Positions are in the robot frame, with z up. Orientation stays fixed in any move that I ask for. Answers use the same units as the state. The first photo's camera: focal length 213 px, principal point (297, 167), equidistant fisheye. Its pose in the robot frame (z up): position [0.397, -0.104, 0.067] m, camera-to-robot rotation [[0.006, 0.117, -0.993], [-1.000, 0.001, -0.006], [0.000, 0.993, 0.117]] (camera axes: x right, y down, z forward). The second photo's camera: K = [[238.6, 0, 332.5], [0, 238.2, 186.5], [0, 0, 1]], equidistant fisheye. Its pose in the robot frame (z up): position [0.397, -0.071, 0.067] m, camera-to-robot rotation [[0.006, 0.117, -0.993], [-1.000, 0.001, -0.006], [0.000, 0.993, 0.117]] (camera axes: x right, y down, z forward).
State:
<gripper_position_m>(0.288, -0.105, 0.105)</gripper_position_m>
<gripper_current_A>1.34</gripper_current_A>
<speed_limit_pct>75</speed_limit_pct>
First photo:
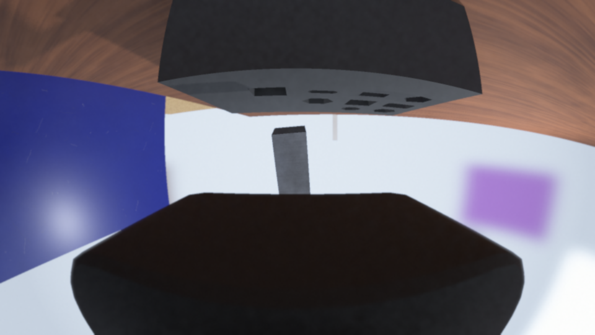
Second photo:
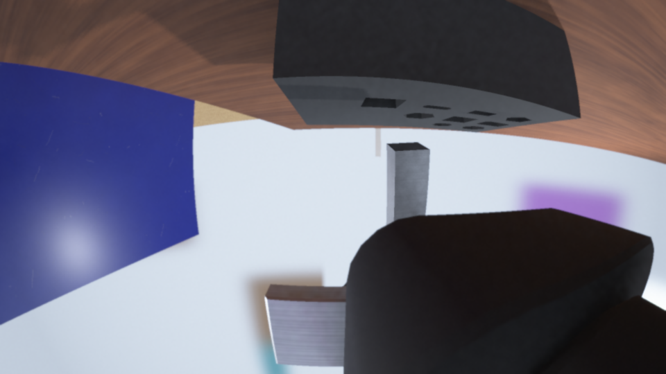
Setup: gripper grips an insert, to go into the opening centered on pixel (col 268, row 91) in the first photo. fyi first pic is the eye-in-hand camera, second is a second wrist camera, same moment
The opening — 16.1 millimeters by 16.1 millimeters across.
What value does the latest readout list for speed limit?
75%
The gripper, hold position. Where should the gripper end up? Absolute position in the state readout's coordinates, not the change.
(0.288, -0.105, 0.105)
